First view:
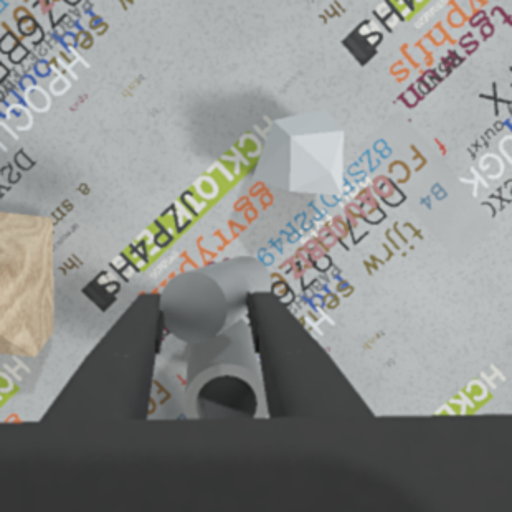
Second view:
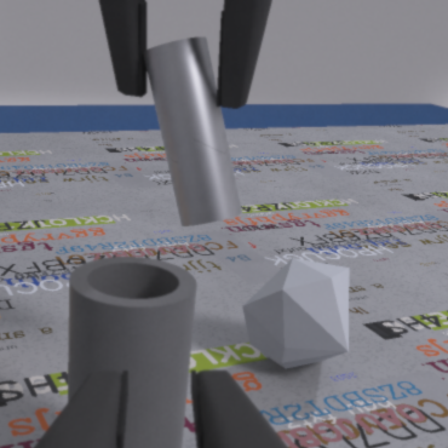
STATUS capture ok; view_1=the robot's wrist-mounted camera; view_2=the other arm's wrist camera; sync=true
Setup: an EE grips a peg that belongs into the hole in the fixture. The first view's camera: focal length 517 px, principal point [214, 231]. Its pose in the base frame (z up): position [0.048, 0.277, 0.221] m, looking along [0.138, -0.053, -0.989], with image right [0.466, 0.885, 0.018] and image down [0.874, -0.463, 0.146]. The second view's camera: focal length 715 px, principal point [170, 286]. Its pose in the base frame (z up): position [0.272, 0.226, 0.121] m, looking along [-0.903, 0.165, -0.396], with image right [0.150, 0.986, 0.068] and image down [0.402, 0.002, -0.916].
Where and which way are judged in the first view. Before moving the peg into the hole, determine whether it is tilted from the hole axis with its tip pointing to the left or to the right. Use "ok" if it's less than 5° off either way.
Right
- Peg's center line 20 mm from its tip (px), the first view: [226, 291]
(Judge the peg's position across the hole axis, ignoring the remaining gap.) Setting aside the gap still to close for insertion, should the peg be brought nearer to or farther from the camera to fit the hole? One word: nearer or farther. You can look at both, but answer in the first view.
farther
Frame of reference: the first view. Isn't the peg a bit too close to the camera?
Yes
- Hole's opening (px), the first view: [226, 404]
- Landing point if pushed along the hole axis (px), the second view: [210, 229]
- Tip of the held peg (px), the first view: [245, 282]
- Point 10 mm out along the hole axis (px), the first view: [227, 419]
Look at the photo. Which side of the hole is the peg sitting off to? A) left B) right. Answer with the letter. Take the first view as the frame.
B
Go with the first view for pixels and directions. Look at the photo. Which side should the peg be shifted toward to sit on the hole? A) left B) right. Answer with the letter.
A
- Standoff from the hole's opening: 0.3 cm
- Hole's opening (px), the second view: [133, 279]
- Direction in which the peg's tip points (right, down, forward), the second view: [0.22, 0.96, 0.19]
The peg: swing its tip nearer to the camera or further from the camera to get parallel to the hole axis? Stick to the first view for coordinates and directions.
Nearer
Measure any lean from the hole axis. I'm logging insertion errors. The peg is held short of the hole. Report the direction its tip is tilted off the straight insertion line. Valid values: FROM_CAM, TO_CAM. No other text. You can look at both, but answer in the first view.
FROM_CAM
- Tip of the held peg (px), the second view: [211, 218]
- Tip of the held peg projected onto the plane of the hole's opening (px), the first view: [244, 279]
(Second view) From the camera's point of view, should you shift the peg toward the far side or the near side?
The near side
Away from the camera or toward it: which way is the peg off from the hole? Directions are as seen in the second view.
away
